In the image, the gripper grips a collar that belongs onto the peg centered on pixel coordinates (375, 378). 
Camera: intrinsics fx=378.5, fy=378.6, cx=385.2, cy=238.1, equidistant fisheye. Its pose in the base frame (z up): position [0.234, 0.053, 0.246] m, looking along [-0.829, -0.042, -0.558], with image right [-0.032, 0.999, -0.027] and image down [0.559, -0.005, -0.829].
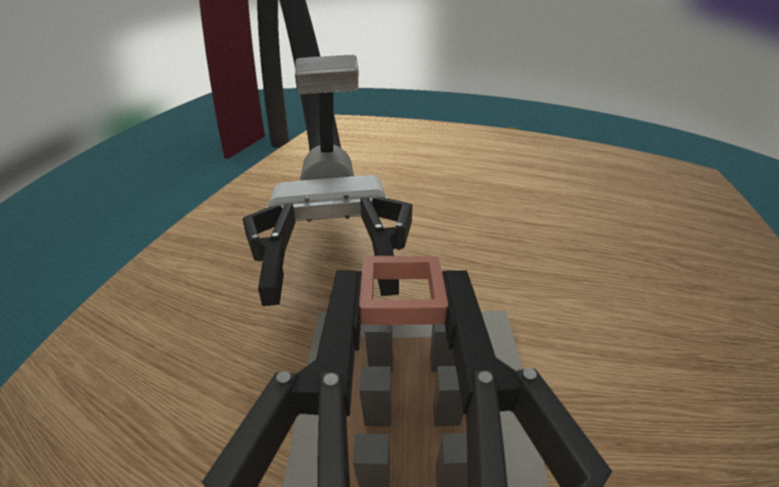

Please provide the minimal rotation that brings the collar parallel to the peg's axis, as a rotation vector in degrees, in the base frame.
[2, 2, 0]
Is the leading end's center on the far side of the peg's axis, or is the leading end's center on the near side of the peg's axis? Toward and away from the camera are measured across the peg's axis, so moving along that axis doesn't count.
Near side
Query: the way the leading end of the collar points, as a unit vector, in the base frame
[0.03, -0.03, -1.00]
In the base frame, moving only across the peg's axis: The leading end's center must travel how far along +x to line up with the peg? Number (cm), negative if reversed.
-0.9
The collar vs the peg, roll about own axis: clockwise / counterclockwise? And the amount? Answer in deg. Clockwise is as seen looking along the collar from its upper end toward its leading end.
Counterclockwise, 2°
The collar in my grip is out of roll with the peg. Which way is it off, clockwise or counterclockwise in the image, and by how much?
Counterclockwise, by 2°.
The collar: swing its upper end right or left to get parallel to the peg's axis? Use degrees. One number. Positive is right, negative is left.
-2
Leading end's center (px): (401, 297)
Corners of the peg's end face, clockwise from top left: (361, 366), (390, 366), (389, 390), (359, 390)
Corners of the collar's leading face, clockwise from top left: (364, 272), (437, 272), (446, 324), (360, 325)
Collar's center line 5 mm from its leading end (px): (402, 288)
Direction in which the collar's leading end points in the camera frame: [0.00, 0.84, 0.54]
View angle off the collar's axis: 49°
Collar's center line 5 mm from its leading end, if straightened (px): (401, 288)
